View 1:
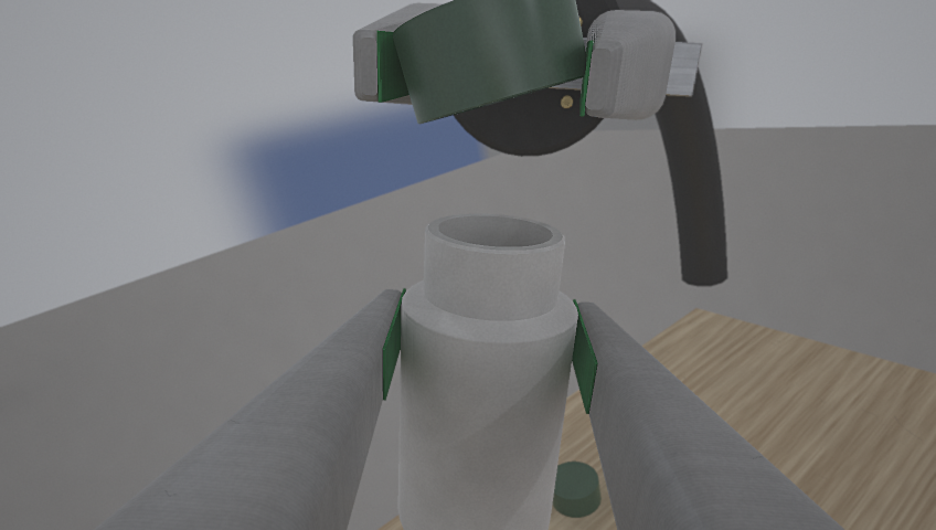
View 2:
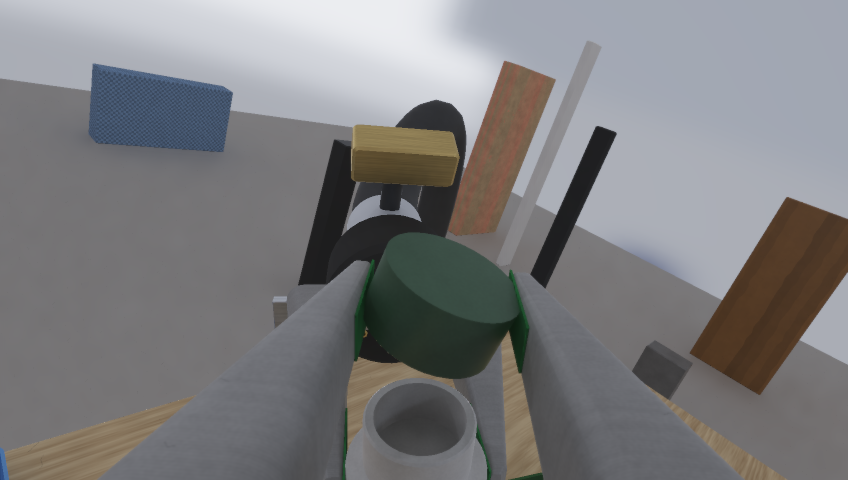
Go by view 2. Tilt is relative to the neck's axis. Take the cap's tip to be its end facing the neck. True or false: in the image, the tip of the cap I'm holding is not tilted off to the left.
False

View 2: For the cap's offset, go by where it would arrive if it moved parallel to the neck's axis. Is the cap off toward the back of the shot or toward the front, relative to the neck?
Toward the back

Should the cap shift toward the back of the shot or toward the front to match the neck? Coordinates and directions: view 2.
Toward the front

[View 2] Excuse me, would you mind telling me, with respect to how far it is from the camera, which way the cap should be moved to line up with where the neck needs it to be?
Nearer the camera
